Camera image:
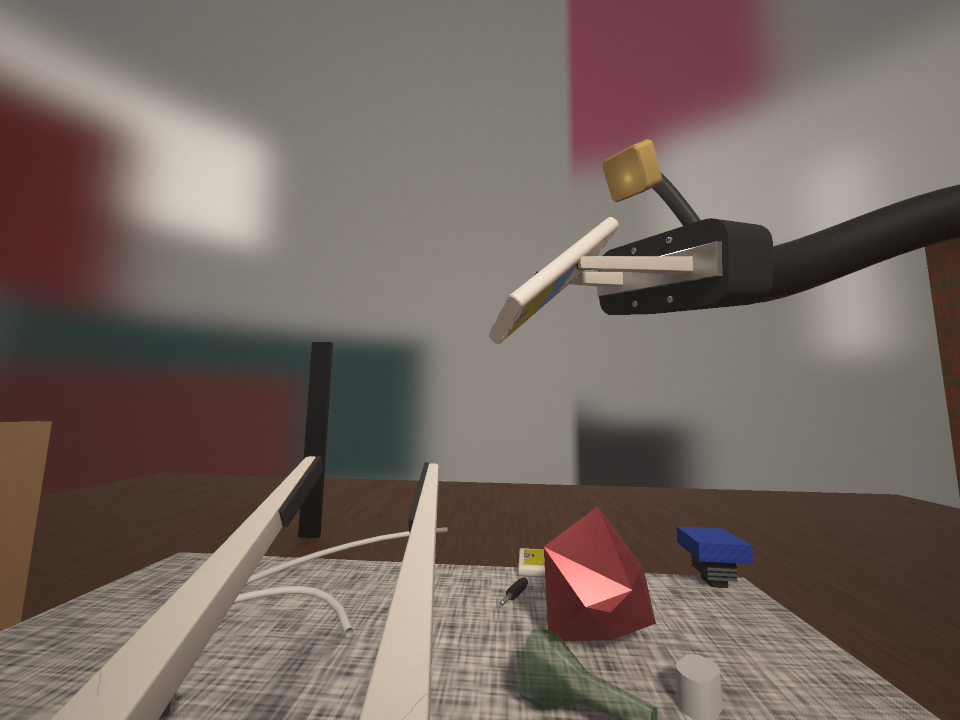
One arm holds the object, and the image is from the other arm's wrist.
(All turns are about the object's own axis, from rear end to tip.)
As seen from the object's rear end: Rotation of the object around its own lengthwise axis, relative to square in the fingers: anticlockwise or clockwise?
clockwise
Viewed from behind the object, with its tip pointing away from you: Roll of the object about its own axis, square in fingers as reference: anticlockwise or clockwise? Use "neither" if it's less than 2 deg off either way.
clockwise
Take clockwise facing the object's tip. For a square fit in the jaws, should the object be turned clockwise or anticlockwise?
clockwise
